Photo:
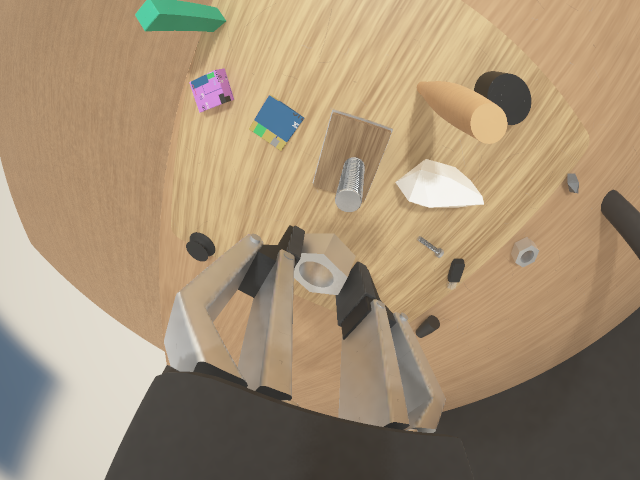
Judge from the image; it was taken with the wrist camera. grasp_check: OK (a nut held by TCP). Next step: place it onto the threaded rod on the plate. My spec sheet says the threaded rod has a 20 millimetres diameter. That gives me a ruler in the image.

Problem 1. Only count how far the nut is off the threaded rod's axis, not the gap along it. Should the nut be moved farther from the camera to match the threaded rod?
No

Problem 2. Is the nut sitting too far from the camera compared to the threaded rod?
Yes

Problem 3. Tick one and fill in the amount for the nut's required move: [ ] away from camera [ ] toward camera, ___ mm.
Toward camera, 11.2 mm

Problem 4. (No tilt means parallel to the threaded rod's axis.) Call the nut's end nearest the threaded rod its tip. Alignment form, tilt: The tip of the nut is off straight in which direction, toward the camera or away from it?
The tip is off straight by 4° toward the camera.

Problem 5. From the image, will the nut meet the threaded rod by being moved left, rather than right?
No

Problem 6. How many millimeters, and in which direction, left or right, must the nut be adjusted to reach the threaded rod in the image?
6.6 mm, right

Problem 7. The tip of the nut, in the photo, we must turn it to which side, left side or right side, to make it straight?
left
